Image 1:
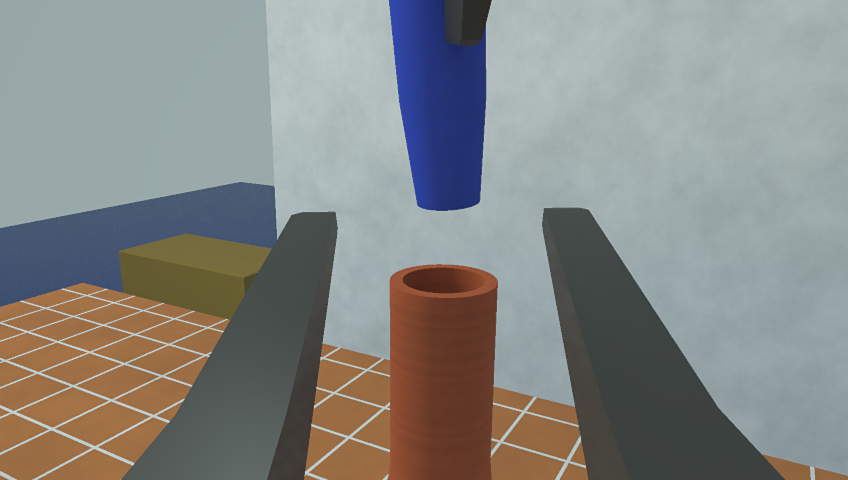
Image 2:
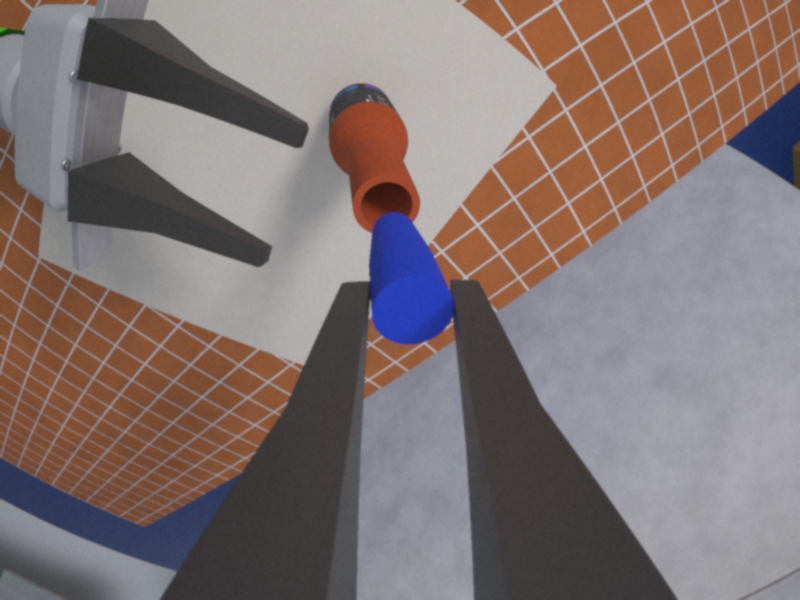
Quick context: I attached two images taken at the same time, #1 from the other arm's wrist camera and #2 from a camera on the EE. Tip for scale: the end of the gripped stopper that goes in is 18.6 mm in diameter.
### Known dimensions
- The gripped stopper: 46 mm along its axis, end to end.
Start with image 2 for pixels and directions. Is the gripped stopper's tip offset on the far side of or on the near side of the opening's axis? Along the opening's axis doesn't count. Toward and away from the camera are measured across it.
far side

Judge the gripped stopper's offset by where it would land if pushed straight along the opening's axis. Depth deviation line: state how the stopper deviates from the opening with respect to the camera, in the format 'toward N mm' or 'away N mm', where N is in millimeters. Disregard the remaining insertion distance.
away 0.8 mm

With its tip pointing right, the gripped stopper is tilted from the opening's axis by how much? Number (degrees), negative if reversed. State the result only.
0

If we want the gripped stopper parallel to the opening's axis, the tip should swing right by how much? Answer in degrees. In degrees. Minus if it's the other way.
0

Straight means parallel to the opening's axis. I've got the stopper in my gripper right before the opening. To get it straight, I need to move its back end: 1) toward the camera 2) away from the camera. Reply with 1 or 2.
2

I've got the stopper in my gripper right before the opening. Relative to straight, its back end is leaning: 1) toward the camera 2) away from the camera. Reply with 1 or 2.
1

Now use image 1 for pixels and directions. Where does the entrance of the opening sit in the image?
(443, 279)

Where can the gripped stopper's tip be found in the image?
(448, 202)

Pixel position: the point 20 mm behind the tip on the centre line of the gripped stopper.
(443, 111)

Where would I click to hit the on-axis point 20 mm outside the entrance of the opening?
(445, 194)

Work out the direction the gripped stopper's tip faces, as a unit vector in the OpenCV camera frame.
[0.07, 0.95, 0.31]

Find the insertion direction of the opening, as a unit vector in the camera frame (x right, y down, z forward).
[-0.01, 0.97, 0.25]

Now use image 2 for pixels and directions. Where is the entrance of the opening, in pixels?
(386, 206)

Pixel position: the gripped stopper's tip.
(393, 232)

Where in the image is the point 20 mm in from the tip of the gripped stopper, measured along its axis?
(400, 261)

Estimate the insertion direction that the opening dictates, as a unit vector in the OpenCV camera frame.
[-0.15, -0.62, 0.77]

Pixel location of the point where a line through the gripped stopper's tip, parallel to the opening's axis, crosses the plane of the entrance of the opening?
(386, 208)

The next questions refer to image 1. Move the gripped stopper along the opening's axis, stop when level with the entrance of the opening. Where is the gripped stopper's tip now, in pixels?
(446, 279)
